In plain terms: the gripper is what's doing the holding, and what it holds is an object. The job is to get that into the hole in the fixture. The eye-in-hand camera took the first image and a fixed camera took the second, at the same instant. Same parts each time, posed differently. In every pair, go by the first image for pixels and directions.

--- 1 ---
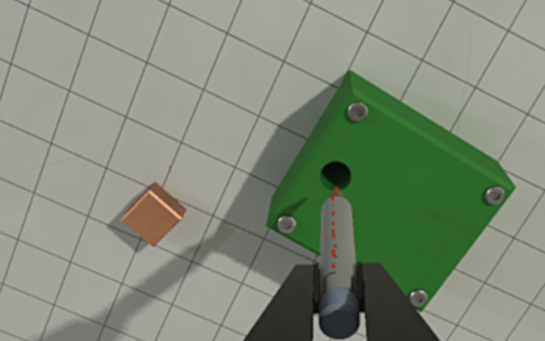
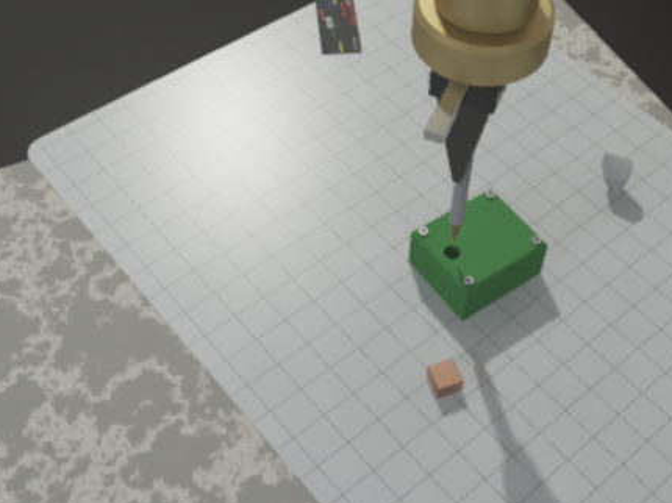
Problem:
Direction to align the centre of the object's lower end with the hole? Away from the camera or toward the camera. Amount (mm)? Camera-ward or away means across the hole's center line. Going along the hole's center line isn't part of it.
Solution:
0.0 mm
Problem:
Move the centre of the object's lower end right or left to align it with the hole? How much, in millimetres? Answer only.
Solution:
0.0 mm
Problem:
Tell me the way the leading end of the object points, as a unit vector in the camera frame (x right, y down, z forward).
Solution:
[0.02, -0.41, 0.91]
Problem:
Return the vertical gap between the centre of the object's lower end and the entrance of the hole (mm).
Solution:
11.5 mm

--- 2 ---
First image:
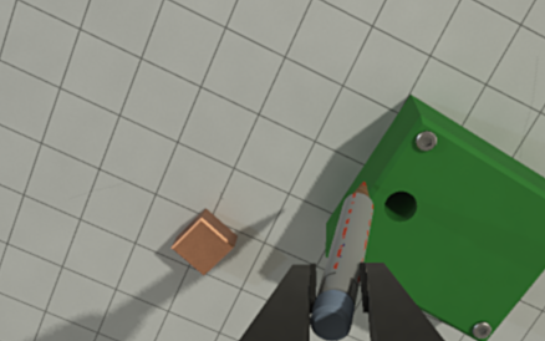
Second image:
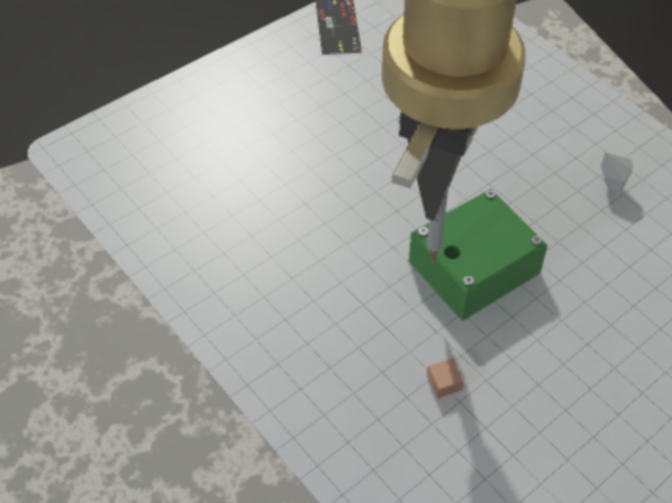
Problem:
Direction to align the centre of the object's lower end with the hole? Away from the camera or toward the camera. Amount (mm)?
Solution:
away, 10.4 mm
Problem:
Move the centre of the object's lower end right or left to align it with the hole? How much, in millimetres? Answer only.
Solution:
right, 10.0 mm
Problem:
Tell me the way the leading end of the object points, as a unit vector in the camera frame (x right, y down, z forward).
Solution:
[0.14, -0.43, 0.89]
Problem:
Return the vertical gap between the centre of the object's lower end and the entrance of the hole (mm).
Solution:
0.2 mm

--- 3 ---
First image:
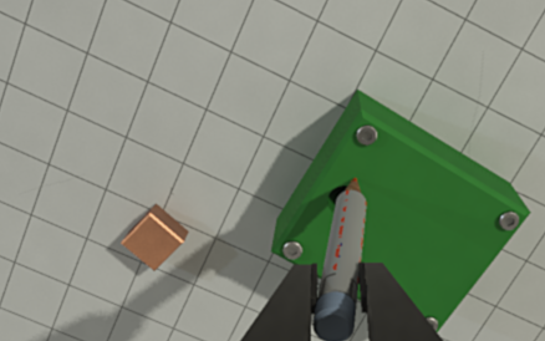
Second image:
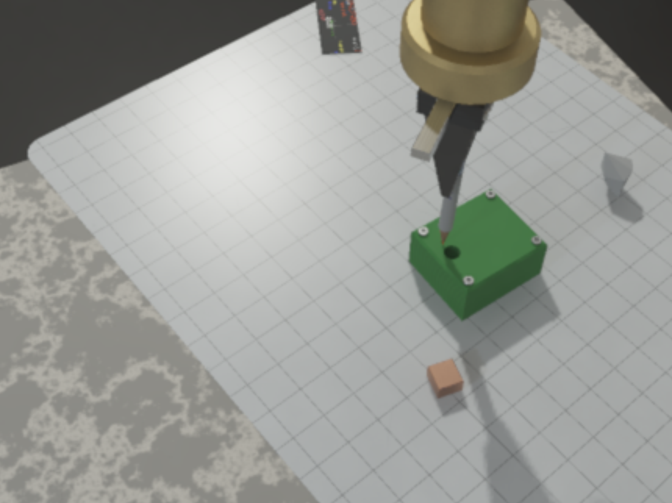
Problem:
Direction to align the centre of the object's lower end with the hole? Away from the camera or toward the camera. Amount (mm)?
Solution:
away, 7.3 mm
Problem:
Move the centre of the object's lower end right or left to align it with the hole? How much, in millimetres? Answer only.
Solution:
left, 4.1 mm
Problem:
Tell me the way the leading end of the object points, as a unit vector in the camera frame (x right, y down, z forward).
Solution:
[0.10, -0.45, 0.89]
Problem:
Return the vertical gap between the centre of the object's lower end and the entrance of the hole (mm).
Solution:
0.2 mm

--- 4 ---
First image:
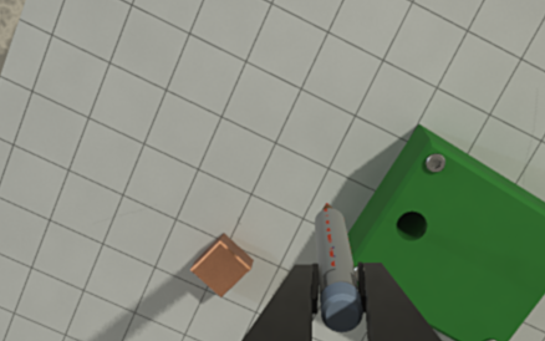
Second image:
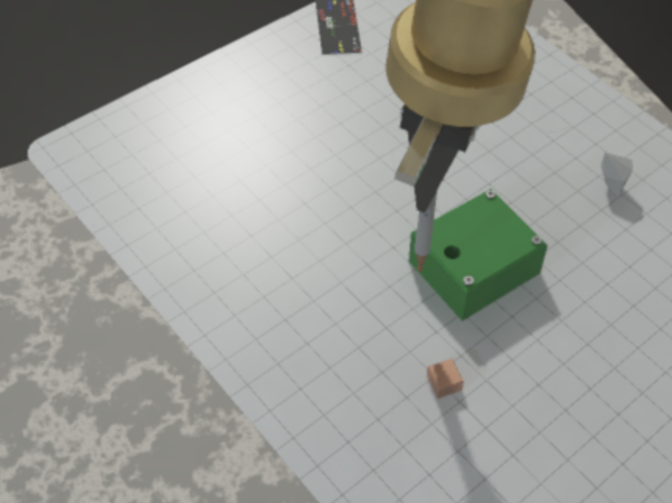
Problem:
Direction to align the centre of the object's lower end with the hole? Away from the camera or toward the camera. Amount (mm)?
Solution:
away, 16.4 mm
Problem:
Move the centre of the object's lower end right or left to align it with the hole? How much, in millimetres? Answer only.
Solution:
right, 26.1 mm
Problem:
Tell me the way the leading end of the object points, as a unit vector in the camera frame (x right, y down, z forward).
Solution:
[-0.02, -0.33, 0.95]
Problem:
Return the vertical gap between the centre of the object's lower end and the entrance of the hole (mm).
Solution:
10.0 mm
